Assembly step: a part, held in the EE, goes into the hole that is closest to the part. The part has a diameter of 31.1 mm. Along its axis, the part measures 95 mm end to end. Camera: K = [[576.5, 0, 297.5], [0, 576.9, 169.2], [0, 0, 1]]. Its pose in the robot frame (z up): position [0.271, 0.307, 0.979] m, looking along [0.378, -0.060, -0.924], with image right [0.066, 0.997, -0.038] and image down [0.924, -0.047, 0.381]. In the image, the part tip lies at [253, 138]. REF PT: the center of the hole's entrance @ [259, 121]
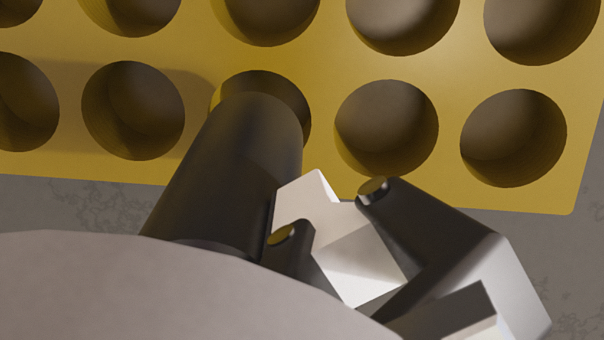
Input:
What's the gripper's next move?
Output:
It's lined up and straight, so slide it straight in.
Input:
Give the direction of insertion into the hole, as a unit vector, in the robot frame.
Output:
[0.00, 0.00, -1.00]
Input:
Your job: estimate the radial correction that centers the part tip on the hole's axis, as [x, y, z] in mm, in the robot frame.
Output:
[0.2, -0.1, 0.0]
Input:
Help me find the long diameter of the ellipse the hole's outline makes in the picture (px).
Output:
105
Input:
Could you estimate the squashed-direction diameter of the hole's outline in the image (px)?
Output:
99
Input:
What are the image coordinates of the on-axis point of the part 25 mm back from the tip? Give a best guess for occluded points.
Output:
[244, 168]
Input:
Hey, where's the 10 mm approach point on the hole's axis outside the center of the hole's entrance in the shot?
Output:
[256, 131]
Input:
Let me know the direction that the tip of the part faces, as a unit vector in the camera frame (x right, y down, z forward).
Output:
[0.03, -0.37, 0.93]
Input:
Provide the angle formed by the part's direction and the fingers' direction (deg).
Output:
0.0
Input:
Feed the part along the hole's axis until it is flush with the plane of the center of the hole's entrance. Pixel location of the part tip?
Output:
[259, 121]
